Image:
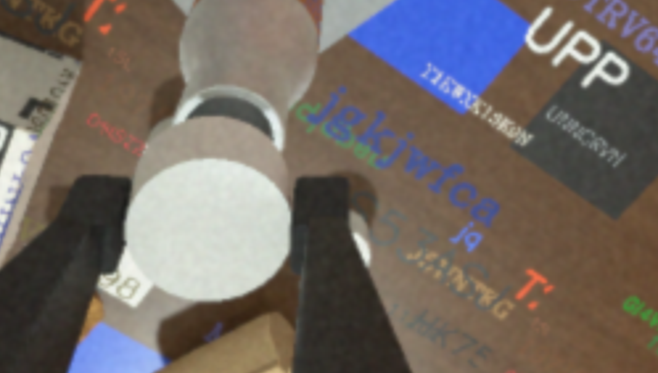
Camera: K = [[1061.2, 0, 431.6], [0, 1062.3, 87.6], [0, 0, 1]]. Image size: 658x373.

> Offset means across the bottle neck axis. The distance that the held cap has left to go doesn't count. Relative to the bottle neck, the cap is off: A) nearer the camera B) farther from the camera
B
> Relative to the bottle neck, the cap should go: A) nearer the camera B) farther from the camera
A
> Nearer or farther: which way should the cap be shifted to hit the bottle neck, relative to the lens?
Nearer
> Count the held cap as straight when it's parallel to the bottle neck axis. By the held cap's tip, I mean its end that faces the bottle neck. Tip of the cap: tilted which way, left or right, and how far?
5.5° to the left
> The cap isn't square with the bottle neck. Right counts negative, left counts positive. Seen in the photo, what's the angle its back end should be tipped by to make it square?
5.5°
